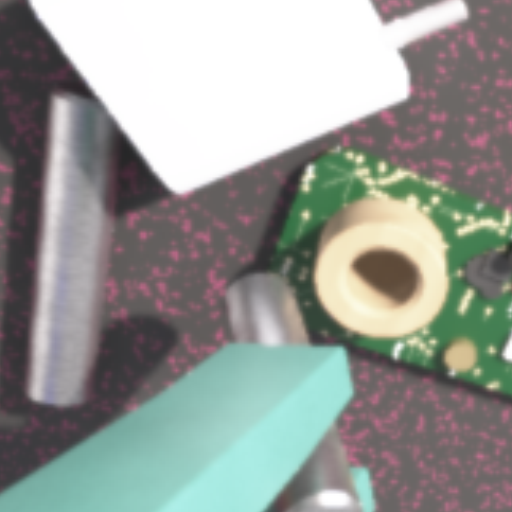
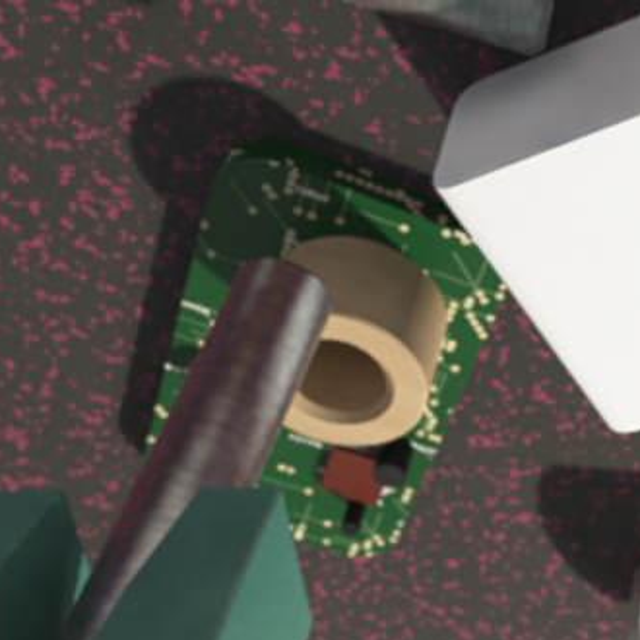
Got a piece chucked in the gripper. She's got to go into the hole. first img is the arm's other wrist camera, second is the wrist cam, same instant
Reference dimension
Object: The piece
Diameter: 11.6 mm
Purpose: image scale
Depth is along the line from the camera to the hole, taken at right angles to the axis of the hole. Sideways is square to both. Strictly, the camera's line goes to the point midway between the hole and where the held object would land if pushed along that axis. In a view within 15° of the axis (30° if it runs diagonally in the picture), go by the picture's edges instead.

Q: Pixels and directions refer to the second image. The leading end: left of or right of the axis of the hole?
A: Left

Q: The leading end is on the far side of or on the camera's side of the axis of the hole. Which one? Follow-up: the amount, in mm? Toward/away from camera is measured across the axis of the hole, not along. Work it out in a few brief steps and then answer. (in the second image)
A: The second image: leading end at (289, 284), hole at (334, 382)
The first image: leading end at (259, 297), hole at (382, 282)
Let g be the gap along the axis, d the offset away from the second image's camera, and s the offset to the right in the second image
s ≈ -9.2 mm
In the second image it looks -10.0 mm out along the axis: 0.7 g + 0.72 d + 0.02 s = -10.0
In the first image it looks -21.5 mm across the axis (right is positive): 0.95 d + 0.32 s = -21.5
Solving: g = 6.1 mm, d = -19.5 mm
Answer: Camera's side, 19.5 mm

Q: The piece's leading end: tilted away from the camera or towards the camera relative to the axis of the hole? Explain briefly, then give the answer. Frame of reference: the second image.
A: If it were straight, the piece would be seen about 41° from end-on
It's seen about 57° from end-on
Its tail end leans 57 - 41 = 16° away from the camera, so its leading end points towards the camera
Answer: Towards
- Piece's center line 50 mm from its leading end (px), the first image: (306, 462)
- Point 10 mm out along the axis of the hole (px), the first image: (381, 302)
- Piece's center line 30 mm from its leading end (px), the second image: (197, 482)
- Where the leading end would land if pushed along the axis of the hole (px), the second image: (301, 254)
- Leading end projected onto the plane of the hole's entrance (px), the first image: (263, 284)

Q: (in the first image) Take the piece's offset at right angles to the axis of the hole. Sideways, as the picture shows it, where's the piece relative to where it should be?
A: Too far left
